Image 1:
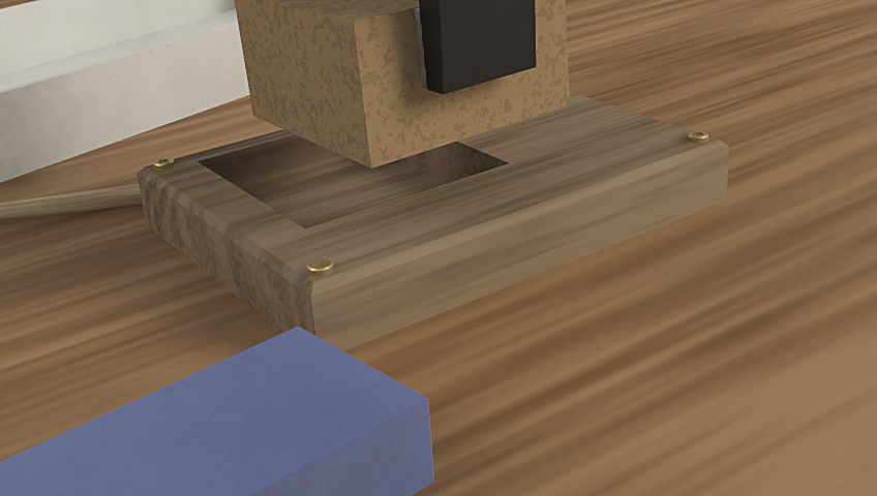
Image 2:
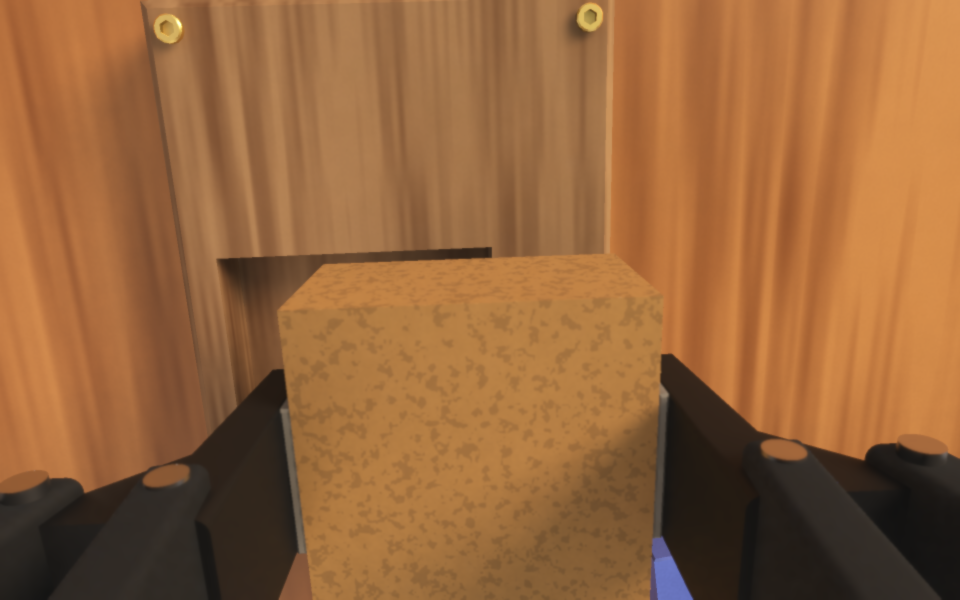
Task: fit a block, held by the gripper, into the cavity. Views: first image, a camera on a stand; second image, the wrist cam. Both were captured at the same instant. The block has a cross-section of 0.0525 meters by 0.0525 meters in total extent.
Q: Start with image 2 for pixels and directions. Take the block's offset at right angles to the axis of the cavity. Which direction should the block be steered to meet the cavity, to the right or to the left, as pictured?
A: It should be steered to the left.

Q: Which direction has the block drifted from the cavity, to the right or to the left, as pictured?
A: It has drifted to the right.

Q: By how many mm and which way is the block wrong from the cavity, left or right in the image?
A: 22.3 mm right

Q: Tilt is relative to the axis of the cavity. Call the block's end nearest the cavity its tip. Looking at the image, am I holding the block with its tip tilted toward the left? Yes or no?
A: No

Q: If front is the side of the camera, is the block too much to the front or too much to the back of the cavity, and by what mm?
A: Too much to the front, 7.1 mm.

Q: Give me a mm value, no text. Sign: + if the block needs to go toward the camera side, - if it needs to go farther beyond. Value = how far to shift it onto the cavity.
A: -7.1

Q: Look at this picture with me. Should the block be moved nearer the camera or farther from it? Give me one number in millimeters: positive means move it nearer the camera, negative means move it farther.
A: -7.1 mm
